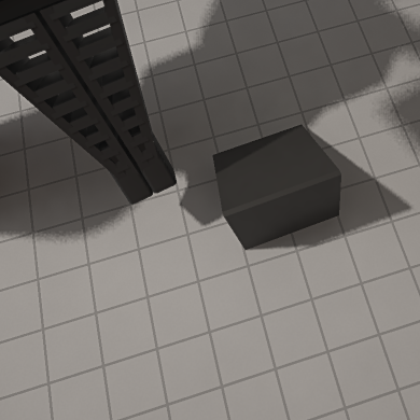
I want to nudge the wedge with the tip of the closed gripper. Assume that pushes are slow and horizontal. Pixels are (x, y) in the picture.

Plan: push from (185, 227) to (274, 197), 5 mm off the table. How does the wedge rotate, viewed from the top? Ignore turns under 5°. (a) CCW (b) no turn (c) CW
b
